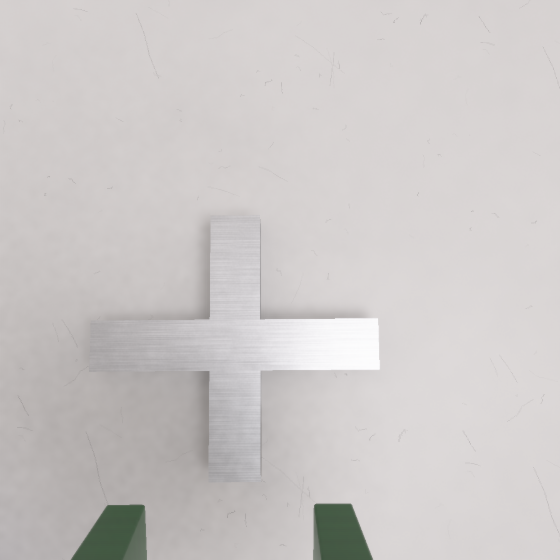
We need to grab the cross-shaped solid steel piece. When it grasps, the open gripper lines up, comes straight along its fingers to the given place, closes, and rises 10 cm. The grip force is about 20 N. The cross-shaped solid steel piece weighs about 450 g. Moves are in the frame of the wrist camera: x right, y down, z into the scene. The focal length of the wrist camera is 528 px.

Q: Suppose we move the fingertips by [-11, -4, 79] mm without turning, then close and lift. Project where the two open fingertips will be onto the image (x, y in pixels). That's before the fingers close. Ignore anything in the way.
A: [168, 425] and [270, 425]

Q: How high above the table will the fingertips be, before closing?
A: 10 mm

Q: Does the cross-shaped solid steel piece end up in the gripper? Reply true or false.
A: true
